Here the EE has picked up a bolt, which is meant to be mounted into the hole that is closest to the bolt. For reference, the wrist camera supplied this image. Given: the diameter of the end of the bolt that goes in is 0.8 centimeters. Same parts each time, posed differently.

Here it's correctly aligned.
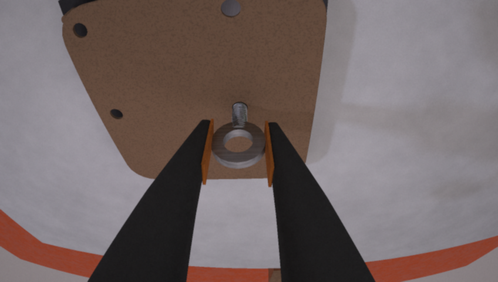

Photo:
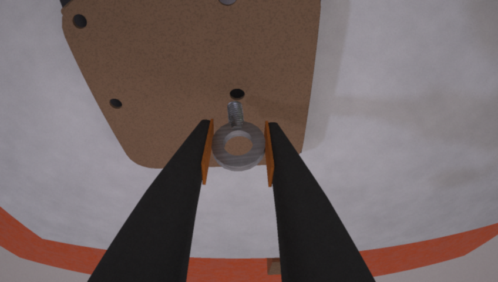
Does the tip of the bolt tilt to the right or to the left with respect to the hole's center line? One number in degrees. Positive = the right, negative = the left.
-5

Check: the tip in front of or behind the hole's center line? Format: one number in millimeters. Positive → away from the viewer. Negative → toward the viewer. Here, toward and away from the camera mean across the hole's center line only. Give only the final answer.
+1.1

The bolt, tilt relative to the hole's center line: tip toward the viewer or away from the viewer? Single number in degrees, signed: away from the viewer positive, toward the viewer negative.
-6

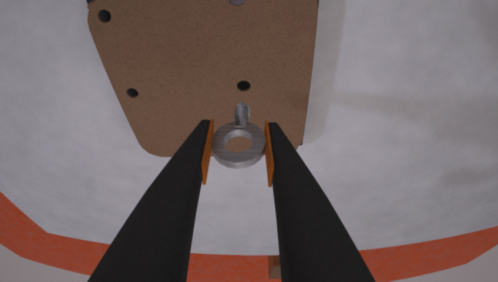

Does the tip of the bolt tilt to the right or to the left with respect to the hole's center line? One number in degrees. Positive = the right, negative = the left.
+4

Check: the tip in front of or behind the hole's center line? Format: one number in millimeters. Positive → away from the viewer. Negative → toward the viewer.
-3.9

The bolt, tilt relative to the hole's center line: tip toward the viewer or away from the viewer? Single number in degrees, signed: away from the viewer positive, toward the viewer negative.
0

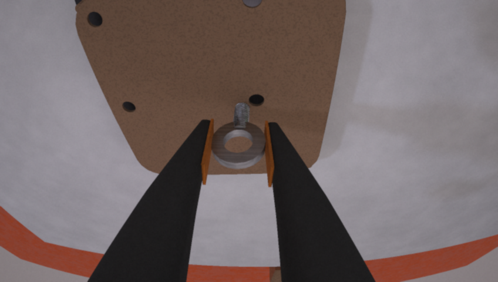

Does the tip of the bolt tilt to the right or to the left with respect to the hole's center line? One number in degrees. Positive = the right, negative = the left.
+3

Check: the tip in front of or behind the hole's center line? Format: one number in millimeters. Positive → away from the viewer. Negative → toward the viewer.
+3.3

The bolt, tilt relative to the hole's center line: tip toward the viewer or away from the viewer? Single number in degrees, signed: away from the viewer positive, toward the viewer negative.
-1

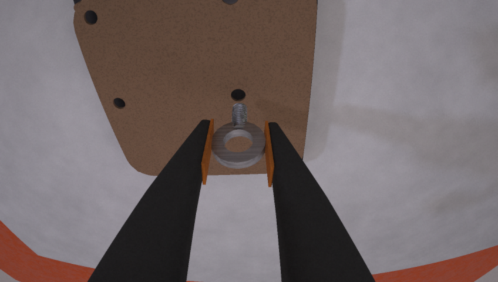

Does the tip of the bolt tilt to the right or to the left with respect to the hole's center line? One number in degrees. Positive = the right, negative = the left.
0

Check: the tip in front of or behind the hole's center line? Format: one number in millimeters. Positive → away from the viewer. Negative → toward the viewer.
+1.5

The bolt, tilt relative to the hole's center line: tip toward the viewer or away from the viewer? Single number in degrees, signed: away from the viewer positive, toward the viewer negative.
-6

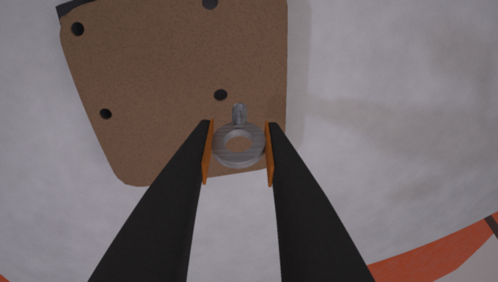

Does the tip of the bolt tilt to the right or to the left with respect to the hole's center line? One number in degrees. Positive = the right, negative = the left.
+11

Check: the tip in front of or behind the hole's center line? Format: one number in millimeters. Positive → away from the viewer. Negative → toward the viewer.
-1.3

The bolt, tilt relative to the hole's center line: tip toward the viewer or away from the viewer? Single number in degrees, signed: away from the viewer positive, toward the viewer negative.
-8
